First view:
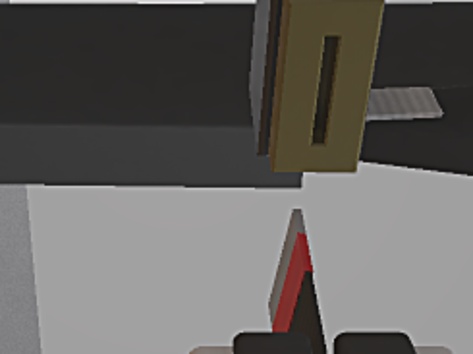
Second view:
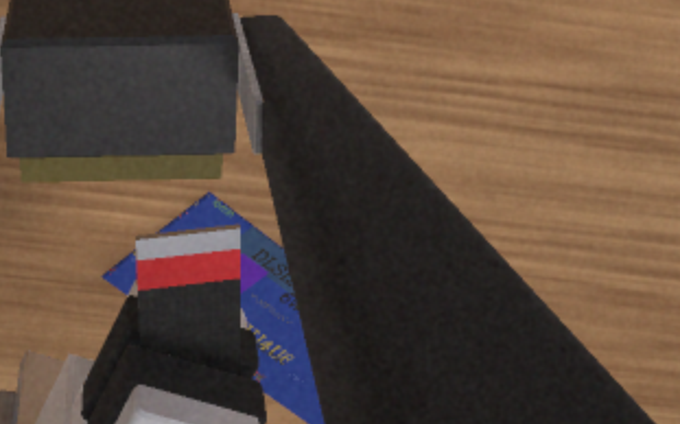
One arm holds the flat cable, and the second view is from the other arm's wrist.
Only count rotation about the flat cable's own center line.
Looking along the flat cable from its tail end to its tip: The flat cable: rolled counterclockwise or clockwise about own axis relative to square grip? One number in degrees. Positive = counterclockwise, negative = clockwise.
-7

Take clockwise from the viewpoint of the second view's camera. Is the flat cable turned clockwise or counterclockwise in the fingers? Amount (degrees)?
Counterclockwise, 7 degrees
